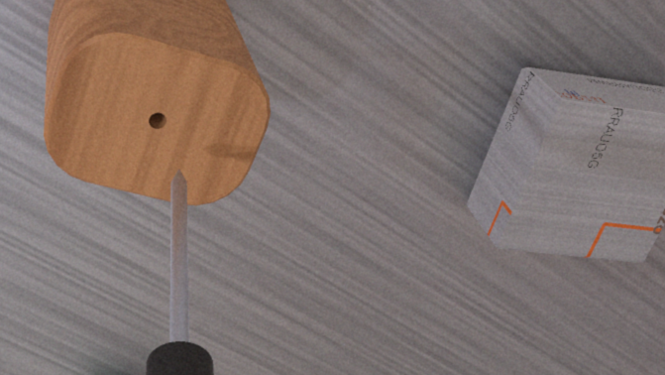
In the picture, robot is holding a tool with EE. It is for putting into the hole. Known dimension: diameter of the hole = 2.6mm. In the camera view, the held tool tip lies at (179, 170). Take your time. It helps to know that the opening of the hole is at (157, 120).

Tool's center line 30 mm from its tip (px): (179, 311)
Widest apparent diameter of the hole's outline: 18 px
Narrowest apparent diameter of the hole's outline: 16 px
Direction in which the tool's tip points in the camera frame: [-0.01, -0.61, 0.79]
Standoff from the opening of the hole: 6.5 mm
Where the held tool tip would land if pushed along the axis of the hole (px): (174, 149)
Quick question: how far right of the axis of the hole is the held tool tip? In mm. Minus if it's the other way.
1.6
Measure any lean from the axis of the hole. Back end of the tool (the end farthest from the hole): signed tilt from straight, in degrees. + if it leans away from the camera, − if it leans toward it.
3°
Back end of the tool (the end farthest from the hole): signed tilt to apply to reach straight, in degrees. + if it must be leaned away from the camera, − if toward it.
-3°
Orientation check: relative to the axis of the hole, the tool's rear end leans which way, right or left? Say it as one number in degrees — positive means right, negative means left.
-7
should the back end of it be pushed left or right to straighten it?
right
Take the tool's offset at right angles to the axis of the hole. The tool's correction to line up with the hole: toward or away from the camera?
Toward
